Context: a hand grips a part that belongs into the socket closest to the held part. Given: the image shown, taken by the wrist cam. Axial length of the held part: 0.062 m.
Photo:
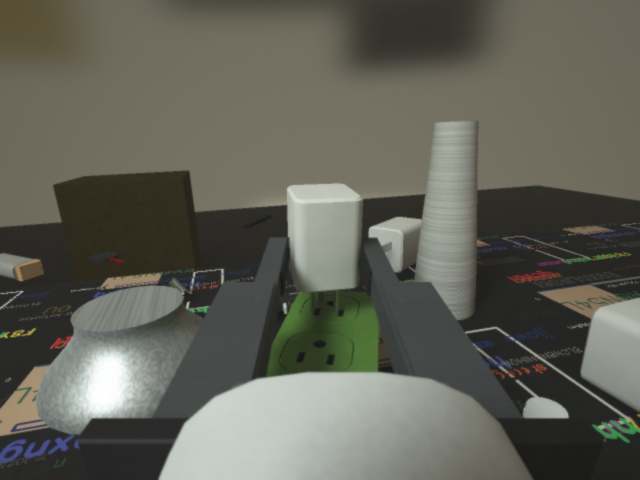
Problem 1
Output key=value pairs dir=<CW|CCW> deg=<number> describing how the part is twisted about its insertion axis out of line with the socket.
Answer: dir=CCW deg=20
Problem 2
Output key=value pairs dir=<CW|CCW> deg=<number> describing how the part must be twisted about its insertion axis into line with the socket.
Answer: dir=CW deg=20
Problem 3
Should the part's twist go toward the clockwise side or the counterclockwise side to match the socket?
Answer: clockwise
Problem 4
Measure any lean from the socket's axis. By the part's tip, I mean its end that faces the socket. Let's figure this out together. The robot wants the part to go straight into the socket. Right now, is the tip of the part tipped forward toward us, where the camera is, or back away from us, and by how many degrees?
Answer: Back away from us, 3 degrees.
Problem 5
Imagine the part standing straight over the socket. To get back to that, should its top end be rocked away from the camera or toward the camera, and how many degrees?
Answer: Away from the camera, 3 degrees.
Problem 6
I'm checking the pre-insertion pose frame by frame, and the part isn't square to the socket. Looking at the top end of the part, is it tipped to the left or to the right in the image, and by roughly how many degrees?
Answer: To the right, about 2°
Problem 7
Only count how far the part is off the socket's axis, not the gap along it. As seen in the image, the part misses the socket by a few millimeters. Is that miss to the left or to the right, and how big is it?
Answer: To the left, 4.5 mm
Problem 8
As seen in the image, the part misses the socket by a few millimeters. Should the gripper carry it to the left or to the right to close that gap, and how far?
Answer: To the right, 4.5 mm
